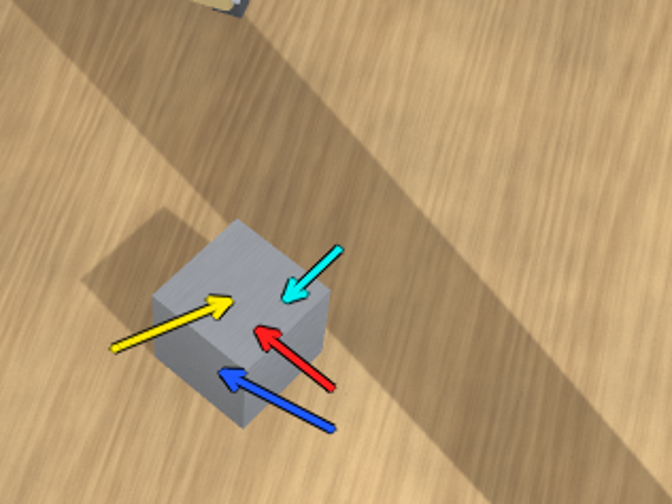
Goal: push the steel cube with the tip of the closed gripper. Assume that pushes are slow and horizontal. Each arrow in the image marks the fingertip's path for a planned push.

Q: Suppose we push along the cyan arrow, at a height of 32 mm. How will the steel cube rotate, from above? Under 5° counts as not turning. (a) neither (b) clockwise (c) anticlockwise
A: b
